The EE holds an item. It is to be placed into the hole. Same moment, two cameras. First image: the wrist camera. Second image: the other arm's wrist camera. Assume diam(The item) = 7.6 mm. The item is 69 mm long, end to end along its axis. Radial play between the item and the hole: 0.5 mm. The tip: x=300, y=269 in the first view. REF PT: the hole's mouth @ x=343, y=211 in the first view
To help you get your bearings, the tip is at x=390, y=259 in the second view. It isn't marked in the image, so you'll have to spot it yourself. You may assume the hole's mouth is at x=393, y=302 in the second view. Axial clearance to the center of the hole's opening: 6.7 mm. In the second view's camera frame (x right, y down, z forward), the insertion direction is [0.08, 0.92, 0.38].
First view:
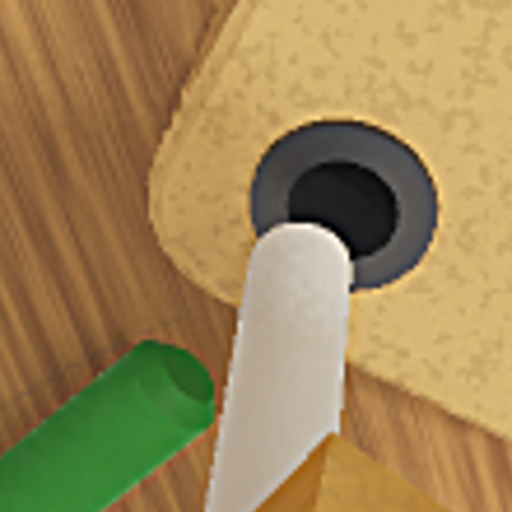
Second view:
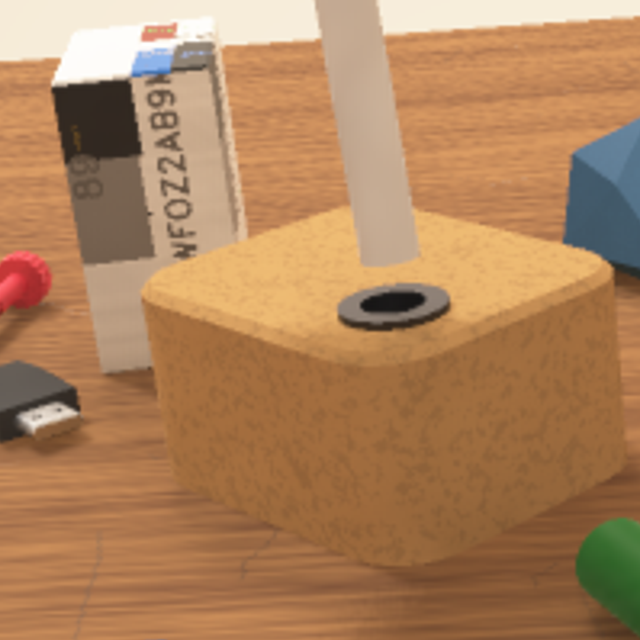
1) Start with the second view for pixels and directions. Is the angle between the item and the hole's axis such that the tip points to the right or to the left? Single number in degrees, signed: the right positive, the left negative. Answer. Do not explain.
+3.0
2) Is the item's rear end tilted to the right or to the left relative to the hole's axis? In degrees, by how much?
left, 3.0°
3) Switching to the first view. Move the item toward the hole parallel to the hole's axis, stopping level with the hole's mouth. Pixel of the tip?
x=311, y=226
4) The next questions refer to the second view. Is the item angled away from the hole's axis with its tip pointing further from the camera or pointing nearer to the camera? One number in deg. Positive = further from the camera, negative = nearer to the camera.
-6.4
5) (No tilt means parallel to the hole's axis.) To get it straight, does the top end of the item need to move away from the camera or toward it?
Toward
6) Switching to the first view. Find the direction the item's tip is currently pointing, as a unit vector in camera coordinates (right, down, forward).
[-0.08, -0.49, 0.87]
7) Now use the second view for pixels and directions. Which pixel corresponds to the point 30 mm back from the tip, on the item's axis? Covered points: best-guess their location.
x=349, y=21
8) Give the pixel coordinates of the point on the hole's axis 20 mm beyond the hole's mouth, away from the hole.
x=375, y=151
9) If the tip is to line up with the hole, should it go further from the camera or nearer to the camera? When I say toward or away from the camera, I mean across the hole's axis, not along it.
further
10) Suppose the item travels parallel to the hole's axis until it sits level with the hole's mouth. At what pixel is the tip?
x=396, y=309
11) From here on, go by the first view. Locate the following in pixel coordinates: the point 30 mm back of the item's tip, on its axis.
x=274, y=471
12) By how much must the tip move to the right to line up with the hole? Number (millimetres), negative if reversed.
+2.0
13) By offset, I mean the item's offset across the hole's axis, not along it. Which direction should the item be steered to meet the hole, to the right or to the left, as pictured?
It should be steered to the right.
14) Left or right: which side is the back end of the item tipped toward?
Right
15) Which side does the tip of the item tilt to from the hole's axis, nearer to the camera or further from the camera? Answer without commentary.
further
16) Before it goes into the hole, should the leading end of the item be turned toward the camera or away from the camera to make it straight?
toward
